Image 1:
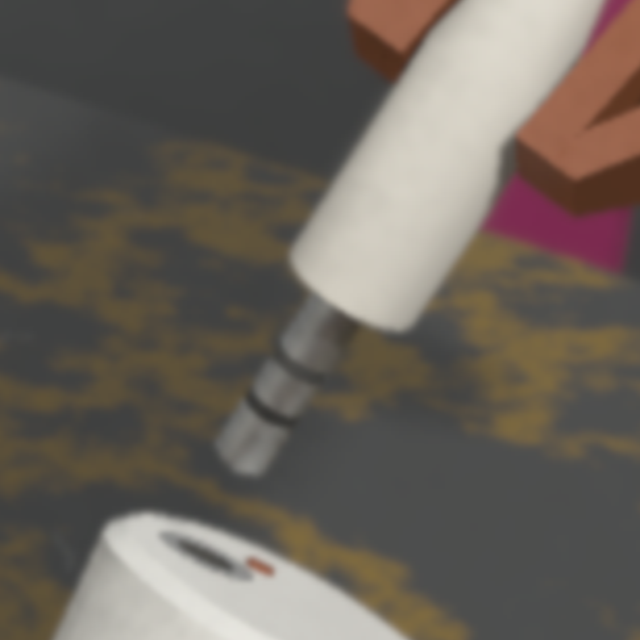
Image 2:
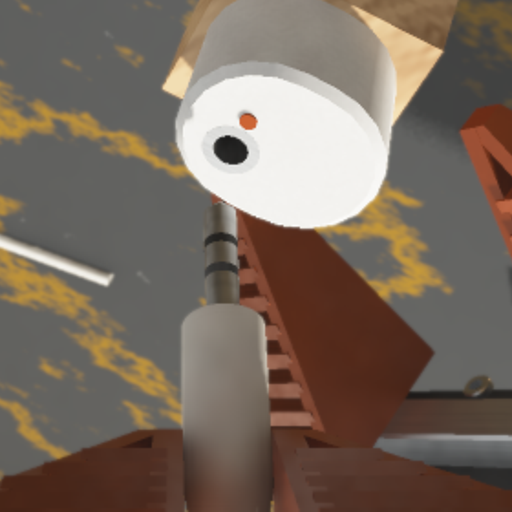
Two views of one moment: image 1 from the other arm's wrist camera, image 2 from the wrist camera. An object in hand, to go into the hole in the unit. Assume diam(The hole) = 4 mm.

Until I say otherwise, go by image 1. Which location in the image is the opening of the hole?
(205, 556)

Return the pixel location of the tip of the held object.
(236, 461)

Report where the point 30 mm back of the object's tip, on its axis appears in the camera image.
(498, 64)

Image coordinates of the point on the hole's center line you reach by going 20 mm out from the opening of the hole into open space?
(337, 274)

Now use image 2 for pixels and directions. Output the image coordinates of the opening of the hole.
(230, 149)

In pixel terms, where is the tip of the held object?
(219, 209)

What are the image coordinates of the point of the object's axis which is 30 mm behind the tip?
(228, 490)

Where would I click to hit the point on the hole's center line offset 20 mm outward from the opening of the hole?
(192, 280)

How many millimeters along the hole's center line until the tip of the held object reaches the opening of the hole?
6.9 mm

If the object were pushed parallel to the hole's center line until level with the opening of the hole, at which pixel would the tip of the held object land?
(231, 167)

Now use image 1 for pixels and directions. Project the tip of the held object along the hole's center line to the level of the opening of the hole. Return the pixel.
(191, 558)

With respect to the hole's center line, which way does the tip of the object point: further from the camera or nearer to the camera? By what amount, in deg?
further, 16°

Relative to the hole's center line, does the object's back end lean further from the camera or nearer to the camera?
nearer

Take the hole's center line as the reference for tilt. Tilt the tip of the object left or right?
Right

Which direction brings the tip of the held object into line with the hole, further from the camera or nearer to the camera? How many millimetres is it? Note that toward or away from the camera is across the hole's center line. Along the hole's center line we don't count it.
further, 2.4 mm

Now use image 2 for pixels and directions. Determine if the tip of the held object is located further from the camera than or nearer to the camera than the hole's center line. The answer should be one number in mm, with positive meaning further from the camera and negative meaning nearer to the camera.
2.4

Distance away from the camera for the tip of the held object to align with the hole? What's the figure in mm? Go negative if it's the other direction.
-2.4

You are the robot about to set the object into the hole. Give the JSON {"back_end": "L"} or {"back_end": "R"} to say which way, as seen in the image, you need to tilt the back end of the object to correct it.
{"back_end": "L"}

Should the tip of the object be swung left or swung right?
It should be swung right.
